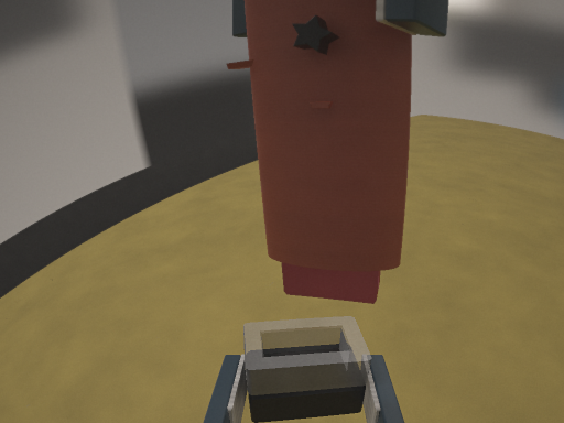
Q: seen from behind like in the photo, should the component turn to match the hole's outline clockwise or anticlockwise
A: anticlockwise
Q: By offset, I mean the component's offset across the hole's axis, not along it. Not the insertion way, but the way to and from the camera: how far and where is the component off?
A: 8.9 mm too close to the camera
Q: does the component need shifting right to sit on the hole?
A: no
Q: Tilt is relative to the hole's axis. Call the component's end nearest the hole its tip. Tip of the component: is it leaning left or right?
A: Right.
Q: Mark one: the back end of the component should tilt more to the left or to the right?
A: right
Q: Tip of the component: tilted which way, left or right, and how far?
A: 4° to the right
